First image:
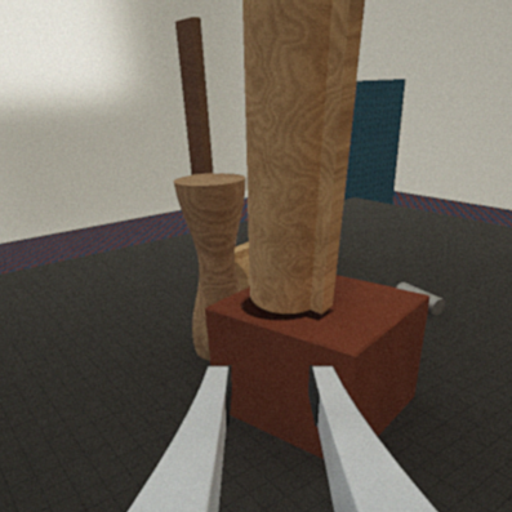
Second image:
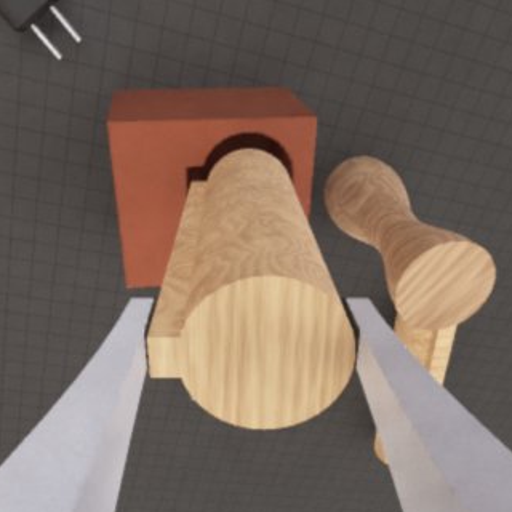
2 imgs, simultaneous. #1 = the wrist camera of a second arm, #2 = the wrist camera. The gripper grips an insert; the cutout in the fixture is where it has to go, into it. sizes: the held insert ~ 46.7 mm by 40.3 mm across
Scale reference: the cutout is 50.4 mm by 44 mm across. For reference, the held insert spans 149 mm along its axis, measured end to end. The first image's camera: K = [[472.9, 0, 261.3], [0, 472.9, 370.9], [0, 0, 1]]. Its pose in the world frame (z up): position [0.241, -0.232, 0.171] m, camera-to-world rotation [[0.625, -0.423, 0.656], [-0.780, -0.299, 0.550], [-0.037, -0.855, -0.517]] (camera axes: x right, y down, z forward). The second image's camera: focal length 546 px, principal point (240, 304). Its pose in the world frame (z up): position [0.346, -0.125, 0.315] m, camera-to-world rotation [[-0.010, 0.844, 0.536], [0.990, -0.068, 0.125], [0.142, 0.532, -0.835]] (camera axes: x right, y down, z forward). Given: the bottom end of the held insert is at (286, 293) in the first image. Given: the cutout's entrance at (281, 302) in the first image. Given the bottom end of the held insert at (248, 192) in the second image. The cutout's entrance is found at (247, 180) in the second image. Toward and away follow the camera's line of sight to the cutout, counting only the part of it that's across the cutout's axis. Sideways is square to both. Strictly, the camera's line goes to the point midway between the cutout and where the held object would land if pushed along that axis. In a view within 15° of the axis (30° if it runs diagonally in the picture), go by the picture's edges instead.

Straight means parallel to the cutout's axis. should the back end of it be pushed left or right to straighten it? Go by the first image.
left
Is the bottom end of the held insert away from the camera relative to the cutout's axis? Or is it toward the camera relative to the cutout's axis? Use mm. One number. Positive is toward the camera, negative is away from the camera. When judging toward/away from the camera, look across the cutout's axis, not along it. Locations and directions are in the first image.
-4
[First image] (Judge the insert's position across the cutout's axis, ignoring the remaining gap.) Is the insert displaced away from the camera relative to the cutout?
Yes
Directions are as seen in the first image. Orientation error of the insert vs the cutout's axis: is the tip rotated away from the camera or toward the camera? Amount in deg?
10° away
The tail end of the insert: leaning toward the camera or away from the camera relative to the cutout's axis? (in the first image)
toward
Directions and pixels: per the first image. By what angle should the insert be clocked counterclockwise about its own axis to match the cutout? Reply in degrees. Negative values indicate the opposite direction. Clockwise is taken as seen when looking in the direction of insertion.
0
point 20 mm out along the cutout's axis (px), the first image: (280, 267)
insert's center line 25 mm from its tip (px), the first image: (287, 251)
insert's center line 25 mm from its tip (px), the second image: (250, 207)
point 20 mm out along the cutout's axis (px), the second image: (254, 195)
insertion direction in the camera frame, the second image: [-0.14, -0.53, 0.83]
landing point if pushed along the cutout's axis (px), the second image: (247, 189)
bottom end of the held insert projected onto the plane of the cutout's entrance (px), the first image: (286, 300)
